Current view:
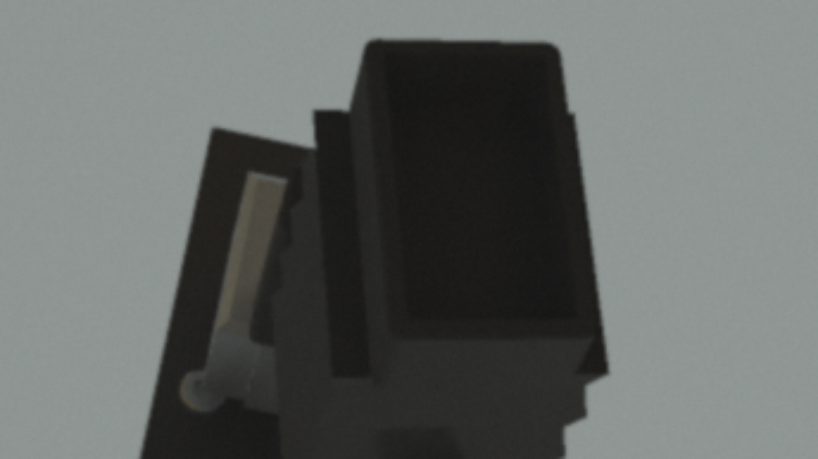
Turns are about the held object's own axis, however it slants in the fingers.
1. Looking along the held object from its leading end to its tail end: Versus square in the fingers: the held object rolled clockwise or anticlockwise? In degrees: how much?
anticlockwise, 13 deg
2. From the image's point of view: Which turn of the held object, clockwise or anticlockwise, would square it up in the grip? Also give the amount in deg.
clockwise, 13 deg
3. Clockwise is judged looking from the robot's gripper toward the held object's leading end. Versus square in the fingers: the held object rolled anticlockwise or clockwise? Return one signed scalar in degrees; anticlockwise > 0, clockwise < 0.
-13
